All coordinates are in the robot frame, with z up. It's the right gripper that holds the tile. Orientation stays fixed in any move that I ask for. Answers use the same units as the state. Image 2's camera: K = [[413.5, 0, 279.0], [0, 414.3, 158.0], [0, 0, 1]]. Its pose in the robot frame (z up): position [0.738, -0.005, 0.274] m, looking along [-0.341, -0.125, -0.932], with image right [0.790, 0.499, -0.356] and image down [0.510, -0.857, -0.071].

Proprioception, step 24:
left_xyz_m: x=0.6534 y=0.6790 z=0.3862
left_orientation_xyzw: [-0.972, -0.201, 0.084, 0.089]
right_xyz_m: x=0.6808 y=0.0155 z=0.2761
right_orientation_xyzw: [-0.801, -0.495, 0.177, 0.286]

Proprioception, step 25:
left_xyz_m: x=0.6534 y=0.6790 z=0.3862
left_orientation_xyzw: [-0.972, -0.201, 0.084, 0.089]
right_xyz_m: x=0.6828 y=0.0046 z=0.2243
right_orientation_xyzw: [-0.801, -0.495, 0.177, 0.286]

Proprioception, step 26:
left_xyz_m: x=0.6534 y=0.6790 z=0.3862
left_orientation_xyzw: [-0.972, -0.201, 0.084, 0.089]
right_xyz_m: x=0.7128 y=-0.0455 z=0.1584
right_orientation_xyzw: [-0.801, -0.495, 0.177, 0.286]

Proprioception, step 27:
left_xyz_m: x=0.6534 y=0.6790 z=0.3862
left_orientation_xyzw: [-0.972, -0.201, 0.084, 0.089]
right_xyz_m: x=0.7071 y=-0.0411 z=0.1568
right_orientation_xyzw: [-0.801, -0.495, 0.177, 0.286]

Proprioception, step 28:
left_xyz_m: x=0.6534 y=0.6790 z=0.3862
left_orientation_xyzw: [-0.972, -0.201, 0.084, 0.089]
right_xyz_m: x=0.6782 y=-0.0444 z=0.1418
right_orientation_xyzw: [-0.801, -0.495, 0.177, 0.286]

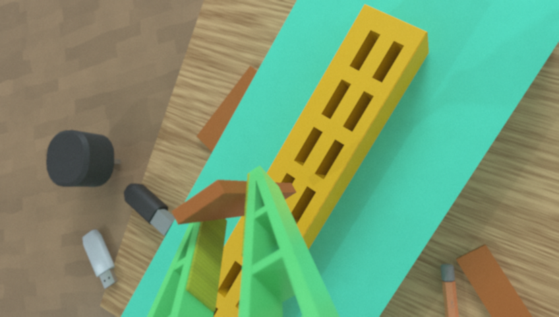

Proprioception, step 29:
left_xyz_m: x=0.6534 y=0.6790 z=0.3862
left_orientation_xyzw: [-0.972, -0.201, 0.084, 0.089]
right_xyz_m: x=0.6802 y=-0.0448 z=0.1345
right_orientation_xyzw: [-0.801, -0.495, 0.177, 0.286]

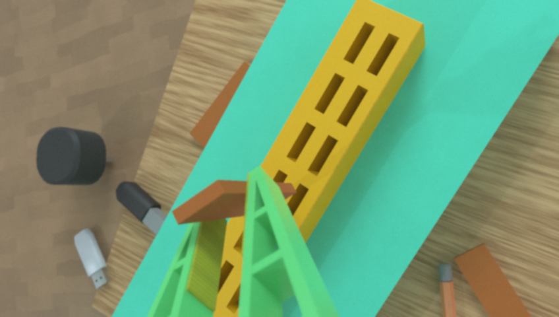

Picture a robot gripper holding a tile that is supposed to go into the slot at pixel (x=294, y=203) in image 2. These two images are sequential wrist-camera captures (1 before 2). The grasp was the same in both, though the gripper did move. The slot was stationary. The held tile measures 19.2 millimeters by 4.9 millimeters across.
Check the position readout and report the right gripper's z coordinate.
0.1345
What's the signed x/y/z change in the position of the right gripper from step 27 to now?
x=-0.0269 y=-0.0037 z=-0.0223
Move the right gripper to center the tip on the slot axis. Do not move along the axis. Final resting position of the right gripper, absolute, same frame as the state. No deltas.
x=0.6851 y=-0.0448 z=0.1345
